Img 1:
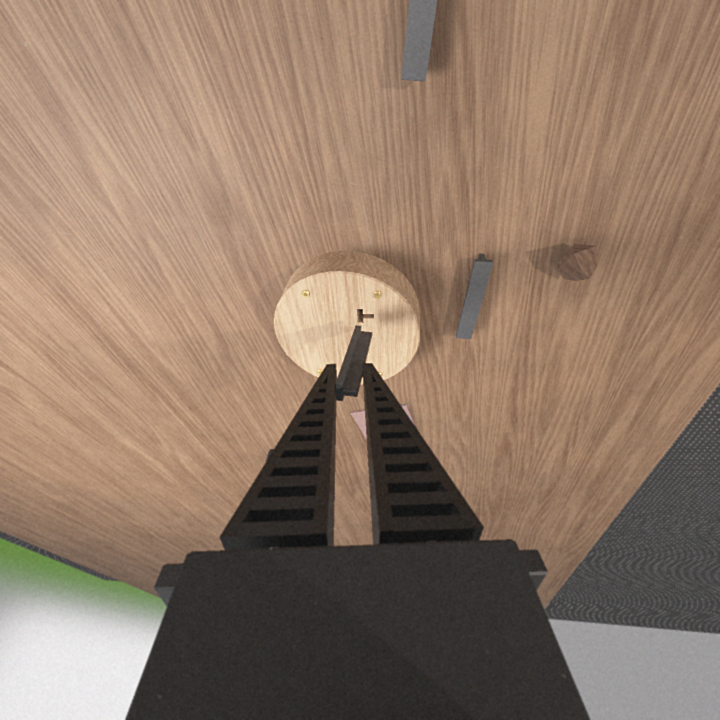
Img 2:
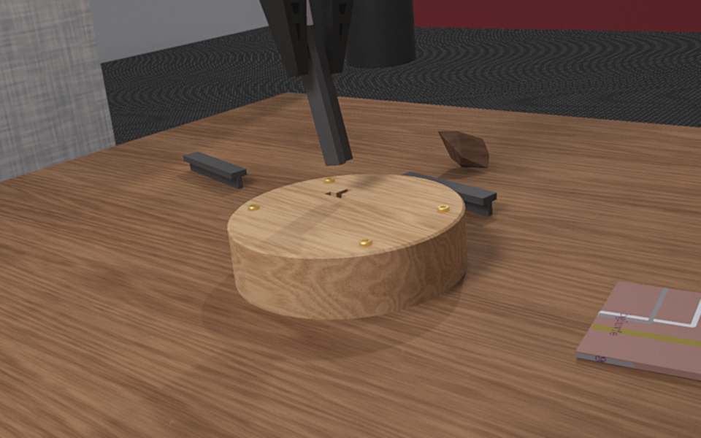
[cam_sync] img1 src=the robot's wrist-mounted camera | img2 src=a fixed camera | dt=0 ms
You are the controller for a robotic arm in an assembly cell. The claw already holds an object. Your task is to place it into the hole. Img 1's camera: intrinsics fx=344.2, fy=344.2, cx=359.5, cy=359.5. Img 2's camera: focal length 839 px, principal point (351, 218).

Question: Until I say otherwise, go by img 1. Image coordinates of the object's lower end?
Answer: (363, 333)

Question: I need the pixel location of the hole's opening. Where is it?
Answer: (365, 316)

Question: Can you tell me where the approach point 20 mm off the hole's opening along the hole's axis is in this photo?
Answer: (362, 338)

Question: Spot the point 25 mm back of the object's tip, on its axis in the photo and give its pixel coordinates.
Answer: (356, 357)

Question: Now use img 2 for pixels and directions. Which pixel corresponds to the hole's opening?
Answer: (341, 192)

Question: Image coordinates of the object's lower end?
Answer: (341, 162)

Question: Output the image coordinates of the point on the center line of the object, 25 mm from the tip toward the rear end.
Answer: (325, 100)

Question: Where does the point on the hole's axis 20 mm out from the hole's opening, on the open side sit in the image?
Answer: (336, 144)

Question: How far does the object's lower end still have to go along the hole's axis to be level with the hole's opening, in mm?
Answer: 13.0 mm

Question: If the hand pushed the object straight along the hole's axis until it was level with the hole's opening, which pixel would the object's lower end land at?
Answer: (344, 193)

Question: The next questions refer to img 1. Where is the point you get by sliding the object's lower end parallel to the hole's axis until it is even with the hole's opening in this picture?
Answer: (366, 318)

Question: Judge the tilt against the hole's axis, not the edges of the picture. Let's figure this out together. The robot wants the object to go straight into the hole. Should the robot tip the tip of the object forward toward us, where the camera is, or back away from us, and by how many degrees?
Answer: Forward toward us, 12 degrees.

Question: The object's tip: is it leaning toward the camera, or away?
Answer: away

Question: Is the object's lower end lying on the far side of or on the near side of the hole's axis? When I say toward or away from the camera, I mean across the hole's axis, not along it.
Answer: Far side

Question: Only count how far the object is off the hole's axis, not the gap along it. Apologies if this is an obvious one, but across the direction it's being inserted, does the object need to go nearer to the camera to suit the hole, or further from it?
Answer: nearer

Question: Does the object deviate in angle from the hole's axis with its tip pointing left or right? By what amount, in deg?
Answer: 4 degrees right

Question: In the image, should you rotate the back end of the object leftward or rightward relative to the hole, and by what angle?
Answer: Rightward, 4°
